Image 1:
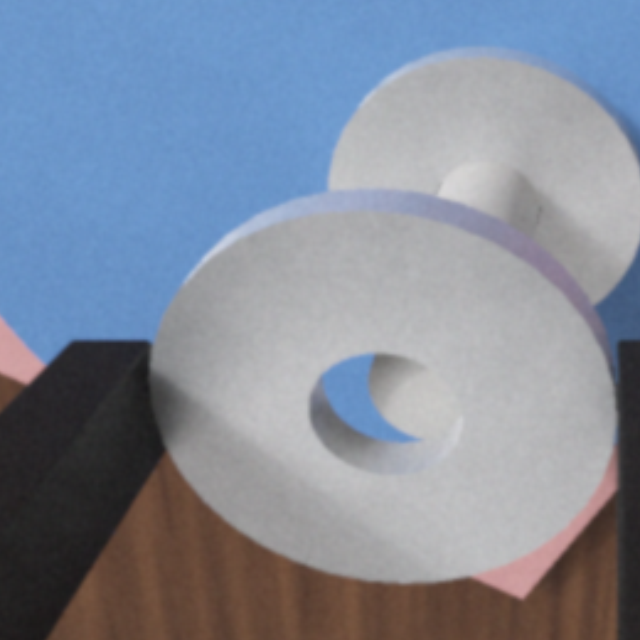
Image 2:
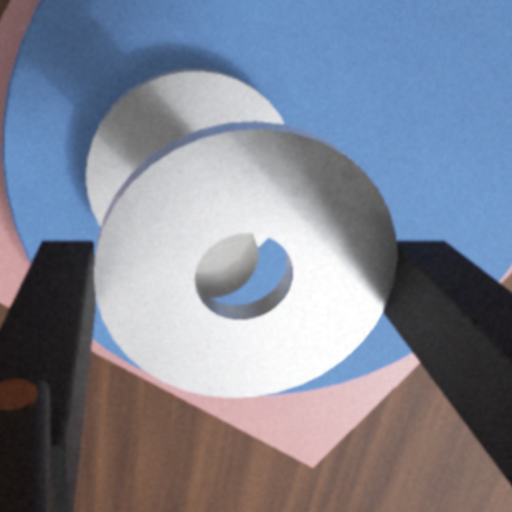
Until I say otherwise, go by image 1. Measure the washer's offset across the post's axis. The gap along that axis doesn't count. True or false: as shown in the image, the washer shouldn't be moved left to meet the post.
True
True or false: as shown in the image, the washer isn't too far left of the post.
False
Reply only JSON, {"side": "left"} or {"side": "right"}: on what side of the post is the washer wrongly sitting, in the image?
{"side": "left"}
